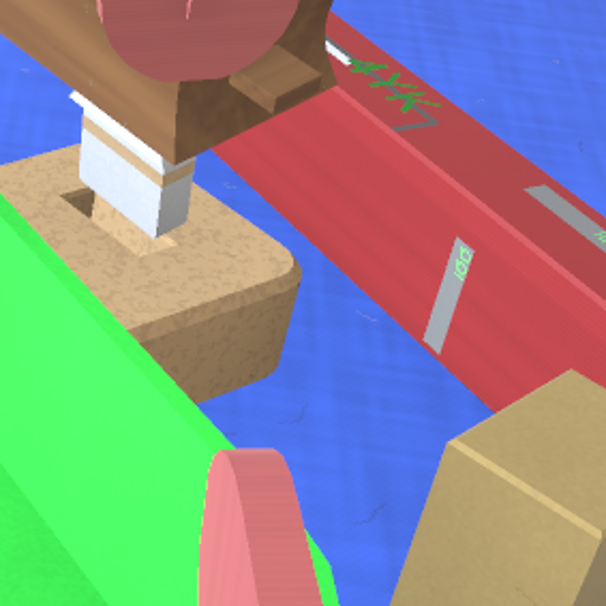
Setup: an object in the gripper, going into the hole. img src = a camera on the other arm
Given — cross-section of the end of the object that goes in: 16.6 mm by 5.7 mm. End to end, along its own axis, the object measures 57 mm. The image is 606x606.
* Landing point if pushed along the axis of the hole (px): (128,216)
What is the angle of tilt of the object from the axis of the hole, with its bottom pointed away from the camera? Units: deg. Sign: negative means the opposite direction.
10
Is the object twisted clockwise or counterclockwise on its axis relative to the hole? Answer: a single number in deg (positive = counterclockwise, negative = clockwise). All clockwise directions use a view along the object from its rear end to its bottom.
2
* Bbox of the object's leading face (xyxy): [80, 166, 183, 239]
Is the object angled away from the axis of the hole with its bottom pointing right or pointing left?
Right
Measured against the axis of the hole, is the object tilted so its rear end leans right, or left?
Left
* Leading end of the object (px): (131,202)
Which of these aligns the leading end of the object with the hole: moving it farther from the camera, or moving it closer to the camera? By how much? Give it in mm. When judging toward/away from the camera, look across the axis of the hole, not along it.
Closer, 1.4 mm
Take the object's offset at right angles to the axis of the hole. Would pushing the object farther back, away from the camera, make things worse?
Yes
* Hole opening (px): (117,219)
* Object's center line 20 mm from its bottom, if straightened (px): (155,72)
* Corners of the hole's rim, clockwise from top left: (64,196), (96,186), (172,243), (140,253)
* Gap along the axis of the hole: 2.3 mm
